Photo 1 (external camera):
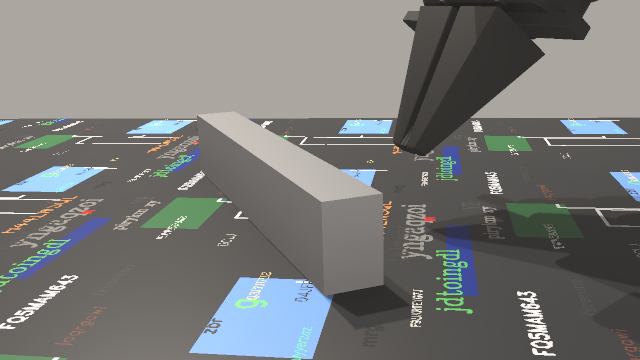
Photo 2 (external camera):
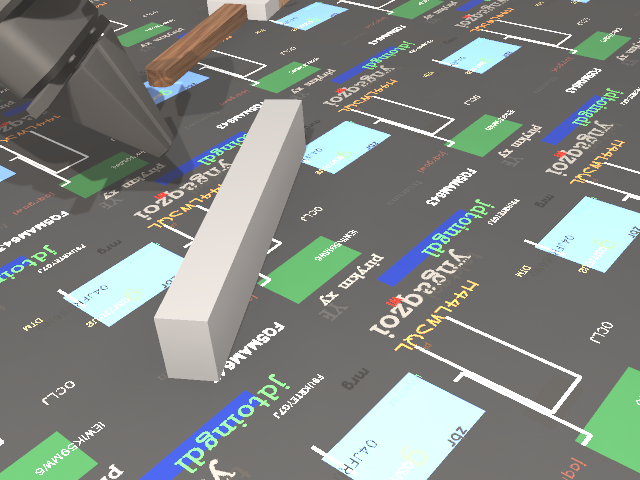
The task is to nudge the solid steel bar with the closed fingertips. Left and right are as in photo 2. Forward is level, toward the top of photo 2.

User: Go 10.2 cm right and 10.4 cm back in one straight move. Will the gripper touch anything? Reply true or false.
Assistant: true
